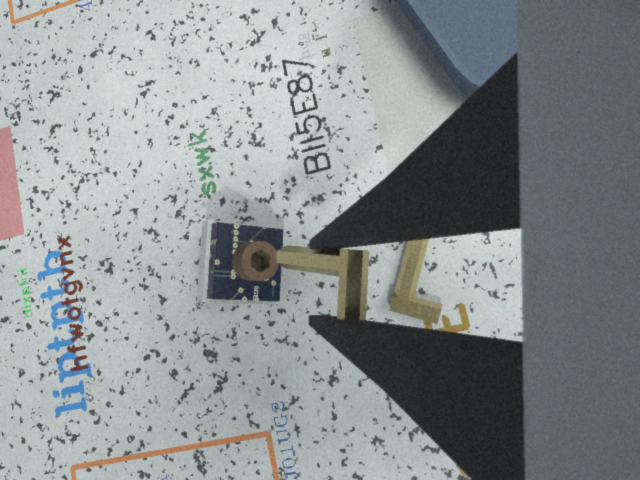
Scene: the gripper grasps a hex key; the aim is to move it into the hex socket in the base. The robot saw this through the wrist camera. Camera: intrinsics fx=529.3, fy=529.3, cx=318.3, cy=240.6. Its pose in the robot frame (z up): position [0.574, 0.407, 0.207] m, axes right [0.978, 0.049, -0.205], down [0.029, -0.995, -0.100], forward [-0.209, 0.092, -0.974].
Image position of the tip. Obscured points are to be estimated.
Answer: (285, 256)
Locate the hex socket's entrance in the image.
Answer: (260, 260)
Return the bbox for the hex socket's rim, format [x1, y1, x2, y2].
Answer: [250, 249, 270, 271]
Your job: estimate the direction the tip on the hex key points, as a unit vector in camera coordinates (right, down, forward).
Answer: [-0.49, -0.02, 0.87]
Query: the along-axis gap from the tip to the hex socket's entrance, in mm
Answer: 19.8
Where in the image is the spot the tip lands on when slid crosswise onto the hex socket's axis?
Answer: (283, 259)
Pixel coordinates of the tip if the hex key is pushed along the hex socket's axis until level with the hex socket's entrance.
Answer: (262, 258)
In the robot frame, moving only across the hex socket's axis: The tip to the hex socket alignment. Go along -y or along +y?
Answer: -y
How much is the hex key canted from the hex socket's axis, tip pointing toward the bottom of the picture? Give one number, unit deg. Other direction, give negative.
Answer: -4
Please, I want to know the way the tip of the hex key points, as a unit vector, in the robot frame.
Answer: [-0.66, 0.08, -0.74]
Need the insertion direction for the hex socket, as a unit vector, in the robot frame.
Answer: [-0.65, 0.00, -0.76]
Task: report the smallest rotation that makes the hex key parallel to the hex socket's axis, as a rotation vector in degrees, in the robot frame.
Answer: [-3, -1, 3]
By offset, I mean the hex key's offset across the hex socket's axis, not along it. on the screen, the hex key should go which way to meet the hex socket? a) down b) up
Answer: a
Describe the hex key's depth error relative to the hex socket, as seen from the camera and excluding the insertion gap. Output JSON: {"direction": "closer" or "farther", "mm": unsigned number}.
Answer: {"direction": "farther", "mm": 0.6}
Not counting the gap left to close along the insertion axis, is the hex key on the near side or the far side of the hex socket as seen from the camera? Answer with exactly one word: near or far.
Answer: far
